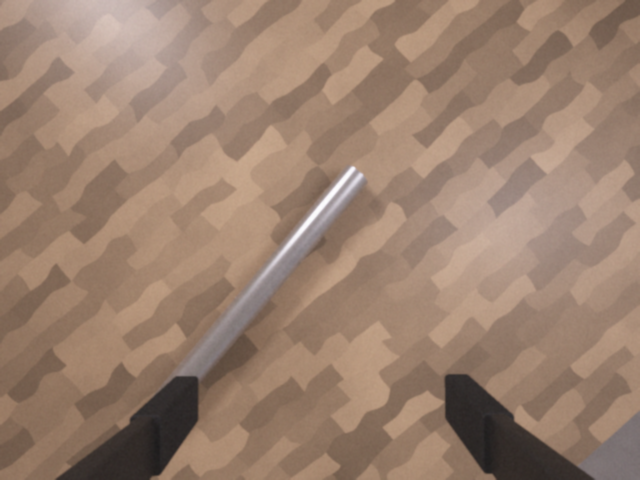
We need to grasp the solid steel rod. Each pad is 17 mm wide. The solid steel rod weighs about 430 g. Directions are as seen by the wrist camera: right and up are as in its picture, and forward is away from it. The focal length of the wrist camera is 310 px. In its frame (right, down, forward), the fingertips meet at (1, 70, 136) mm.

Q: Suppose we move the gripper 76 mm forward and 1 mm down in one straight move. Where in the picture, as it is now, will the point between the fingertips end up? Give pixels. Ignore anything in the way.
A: (321, 343)

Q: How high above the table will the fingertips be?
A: 1 mm

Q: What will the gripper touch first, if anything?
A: The solid steel rod

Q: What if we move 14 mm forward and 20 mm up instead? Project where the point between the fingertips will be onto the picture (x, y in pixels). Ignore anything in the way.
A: (321, 342)

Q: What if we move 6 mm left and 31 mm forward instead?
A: (310, 368)

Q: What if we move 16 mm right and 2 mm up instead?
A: (357, 392)

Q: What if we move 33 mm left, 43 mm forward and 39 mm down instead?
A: (264, 428)
